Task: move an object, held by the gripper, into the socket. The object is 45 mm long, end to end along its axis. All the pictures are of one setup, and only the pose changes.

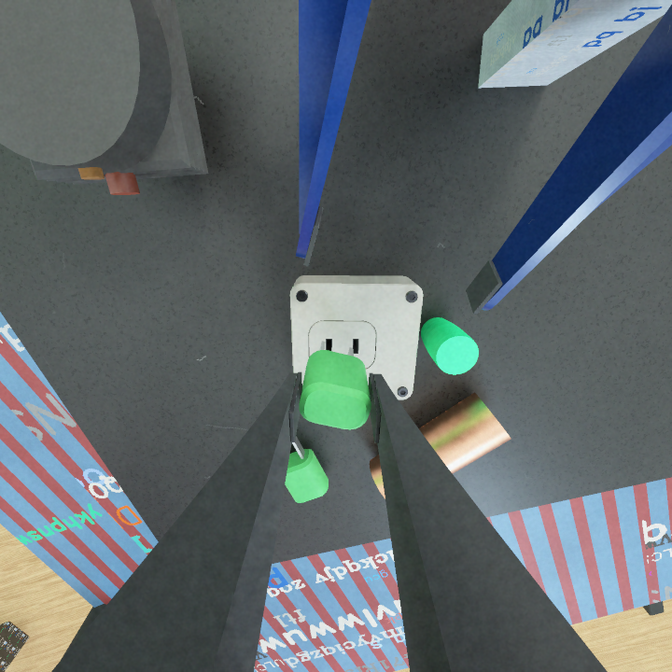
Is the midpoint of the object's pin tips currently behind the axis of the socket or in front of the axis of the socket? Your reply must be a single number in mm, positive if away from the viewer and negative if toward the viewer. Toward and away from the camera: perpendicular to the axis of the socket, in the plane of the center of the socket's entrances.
-1.7
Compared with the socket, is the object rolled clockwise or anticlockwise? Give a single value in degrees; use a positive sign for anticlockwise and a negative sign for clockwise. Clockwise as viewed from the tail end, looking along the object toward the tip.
-14
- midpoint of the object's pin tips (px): x=335, y=350
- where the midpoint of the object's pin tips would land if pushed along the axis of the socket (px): x=335, y=343
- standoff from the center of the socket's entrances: 8.3 mm

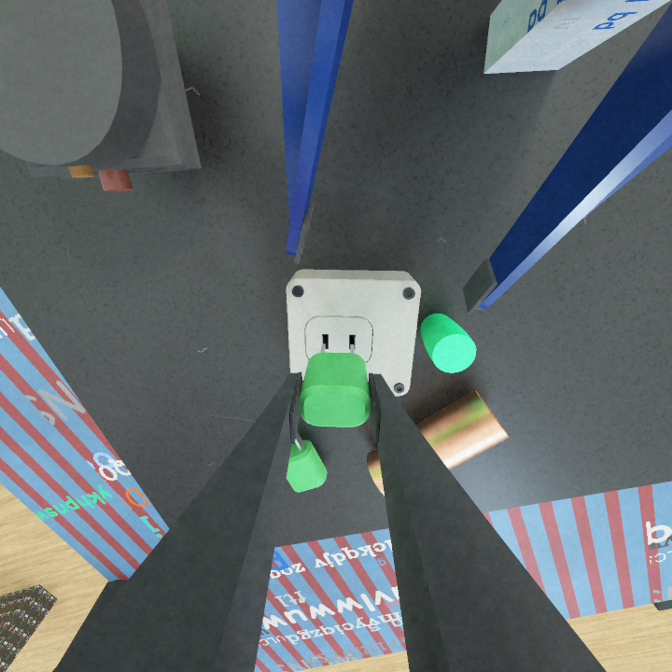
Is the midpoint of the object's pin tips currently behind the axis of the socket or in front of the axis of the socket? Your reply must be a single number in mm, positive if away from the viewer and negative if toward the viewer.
0.1
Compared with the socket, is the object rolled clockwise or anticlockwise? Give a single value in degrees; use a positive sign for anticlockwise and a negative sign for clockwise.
0
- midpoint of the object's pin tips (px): x=337, y=350
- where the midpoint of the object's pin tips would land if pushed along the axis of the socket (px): x=338, y=342
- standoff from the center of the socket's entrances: 8.9 mm

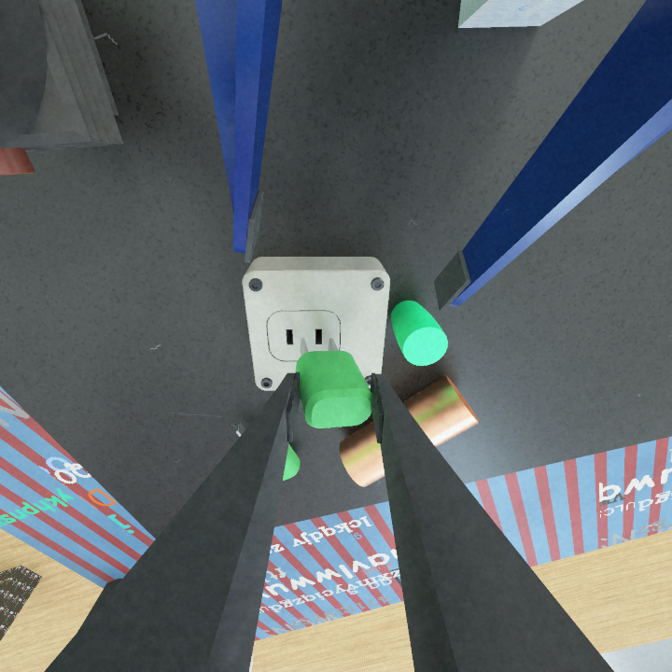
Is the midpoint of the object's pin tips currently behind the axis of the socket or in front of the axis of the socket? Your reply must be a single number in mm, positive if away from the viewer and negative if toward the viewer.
2.8
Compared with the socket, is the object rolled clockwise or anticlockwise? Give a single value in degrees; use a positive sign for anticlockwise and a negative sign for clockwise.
-7
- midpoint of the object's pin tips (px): x=316, y=344
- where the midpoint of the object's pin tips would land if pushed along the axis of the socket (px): x=316, y=342
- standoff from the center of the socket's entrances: 1.4 mm

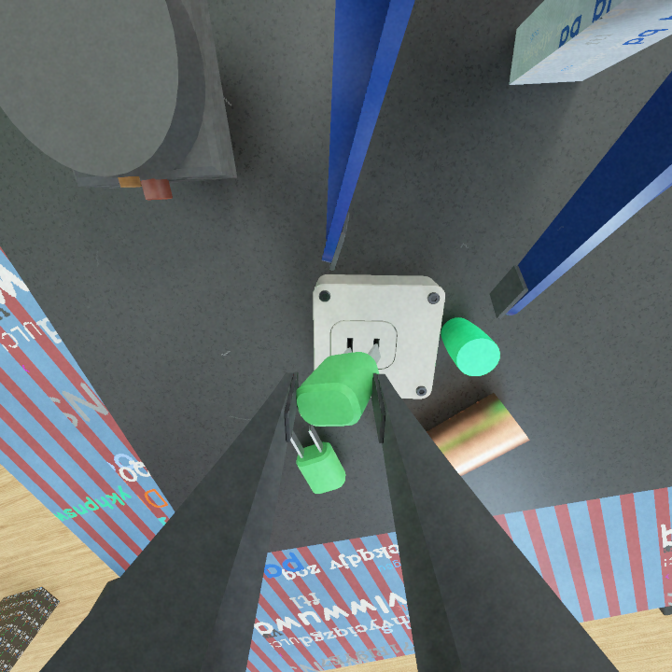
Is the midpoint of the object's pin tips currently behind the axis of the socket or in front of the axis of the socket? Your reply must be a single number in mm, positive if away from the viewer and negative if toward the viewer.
-2.6
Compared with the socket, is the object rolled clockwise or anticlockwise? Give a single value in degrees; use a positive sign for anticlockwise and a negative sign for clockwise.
18
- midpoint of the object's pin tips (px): x=364, y=352
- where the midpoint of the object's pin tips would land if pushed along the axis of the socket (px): x=362, y=340
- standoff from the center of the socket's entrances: 13.0 mm

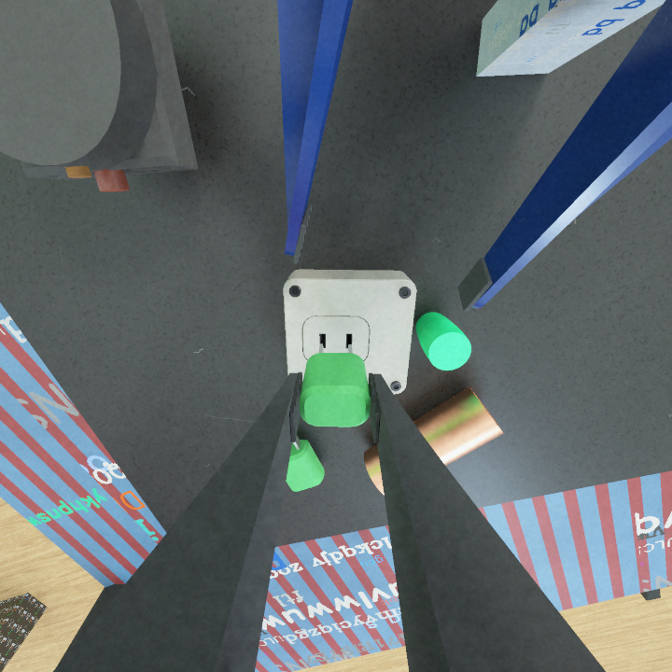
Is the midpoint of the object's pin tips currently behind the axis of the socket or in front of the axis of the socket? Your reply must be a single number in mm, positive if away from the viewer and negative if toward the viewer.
0.0
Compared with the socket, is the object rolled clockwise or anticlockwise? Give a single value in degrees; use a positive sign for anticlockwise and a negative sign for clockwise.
0
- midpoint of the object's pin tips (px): x=335, y=350
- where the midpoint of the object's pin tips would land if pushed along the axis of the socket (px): x=335, y=341
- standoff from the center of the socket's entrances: 10.1 mm

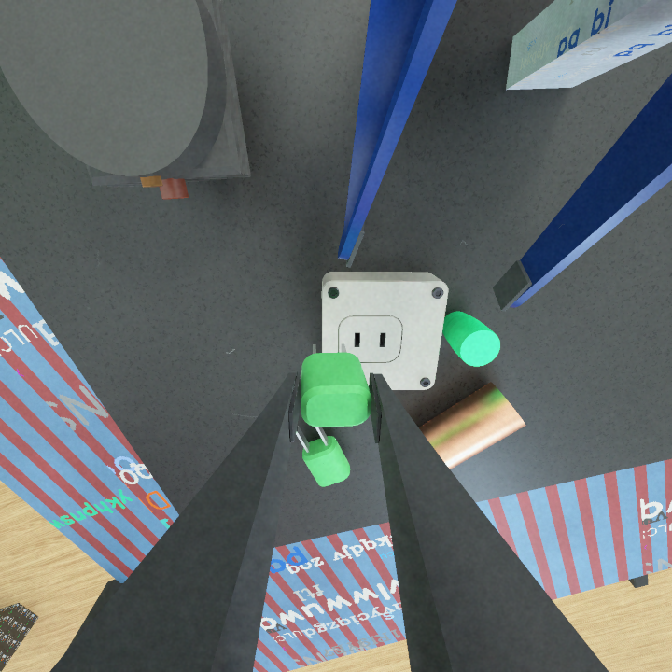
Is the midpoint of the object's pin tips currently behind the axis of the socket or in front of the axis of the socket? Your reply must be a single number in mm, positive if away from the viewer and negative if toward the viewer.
-5.7
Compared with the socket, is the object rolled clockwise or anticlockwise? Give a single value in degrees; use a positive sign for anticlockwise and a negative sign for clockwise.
0
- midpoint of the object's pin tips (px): x=328, y=350
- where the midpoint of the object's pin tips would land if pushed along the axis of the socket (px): x=328, y=336
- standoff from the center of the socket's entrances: 16.1 mm

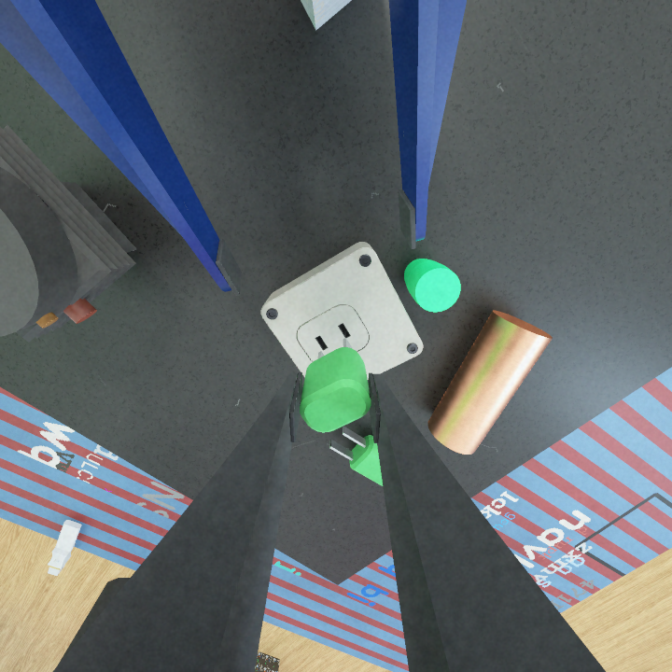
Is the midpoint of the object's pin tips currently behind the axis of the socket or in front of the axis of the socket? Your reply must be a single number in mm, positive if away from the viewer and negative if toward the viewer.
1.4
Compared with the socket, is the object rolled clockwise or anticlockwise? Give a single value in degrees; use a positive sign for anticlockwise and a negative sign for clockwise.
1
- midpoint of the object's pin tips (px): x=335, y=350
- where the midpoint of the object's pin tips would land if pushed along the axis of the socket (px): x=335, y=339
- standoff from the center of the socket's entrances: 11.8 mm
